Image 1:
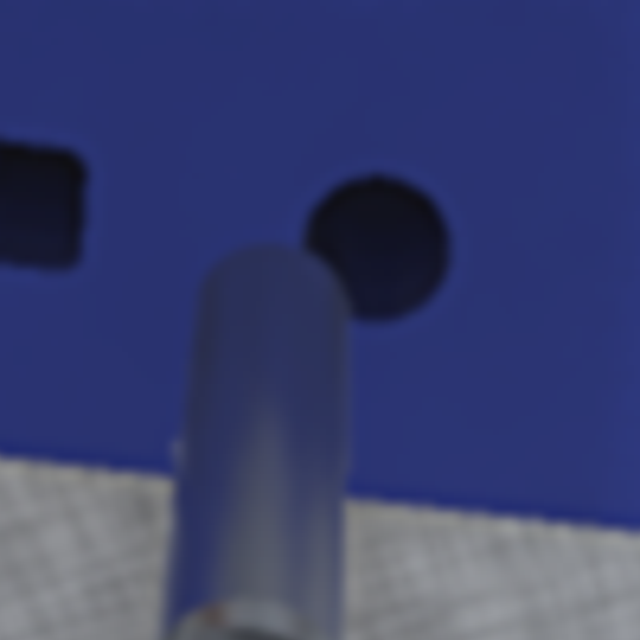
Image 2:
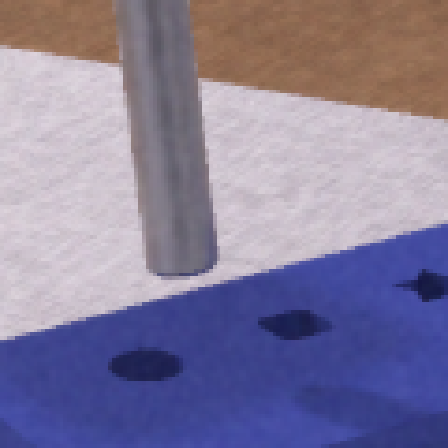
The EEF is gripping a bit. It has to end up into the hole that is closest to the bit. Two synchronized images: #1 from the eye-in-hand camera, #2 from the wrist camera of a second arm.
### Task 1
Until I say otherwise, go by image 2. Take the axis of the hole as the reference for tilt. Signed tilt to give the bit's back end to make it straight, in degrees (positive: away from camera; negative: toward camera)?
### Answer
-6°
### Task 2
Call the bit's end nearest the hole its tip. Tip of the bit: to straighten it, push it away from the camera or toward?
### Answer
Away
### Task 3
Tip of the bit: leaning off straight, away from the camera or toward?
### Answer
Toward
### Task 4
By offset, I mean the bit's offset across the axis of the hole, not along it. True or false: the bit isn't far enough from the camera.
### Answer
False
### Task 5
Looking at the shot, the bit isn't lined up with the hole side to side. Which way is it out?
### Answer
Right
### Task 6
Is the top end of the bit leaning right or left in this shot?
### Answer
Left.
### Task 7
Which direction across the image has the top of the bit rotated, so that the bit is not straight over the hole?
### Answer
Left
